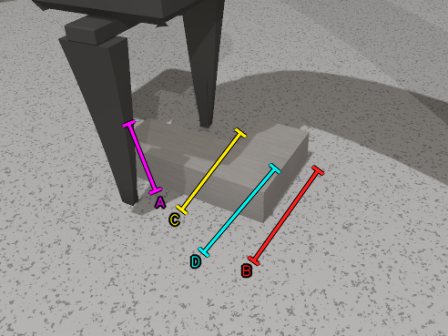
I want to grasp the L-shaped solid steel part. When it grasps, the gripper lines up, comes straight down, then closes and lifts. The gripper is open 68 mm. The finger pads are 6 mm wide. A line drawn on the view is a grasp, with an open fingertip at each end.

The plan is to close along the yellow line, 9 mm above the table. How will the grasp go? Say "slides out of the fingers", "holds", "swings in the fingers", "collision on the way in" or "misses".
holds
